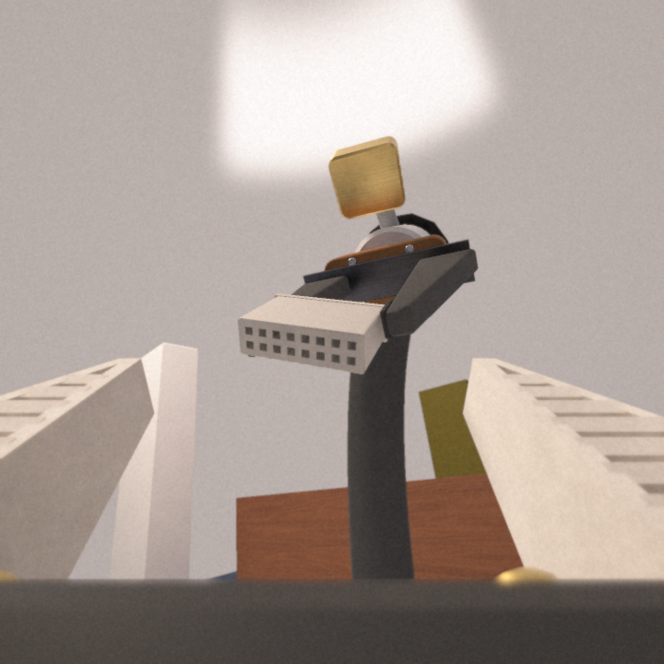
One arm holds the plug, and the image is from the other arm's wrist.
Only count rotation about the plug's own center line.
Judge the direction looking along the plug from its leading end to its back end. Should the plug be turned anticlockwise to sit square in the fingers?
Yes

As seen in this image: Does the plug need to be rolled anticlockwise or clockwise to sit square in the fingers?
Anticlockwise
